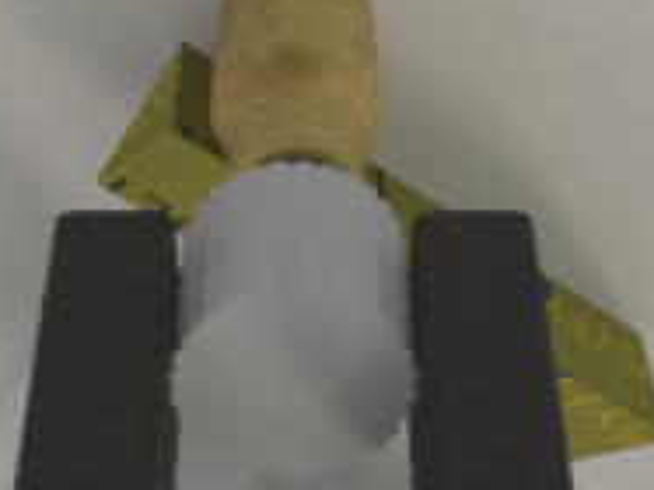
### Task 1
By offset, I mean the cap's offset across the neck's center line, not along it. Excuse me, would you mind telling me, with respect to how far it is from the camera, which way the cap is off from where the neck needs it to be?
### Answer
Too near the camera

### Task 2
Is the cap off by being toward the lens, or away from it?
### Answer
Toward the lens, 0.7 mm.

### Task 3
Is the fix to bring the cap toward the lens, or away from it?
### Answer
Away from the lens, 0.7 mm.
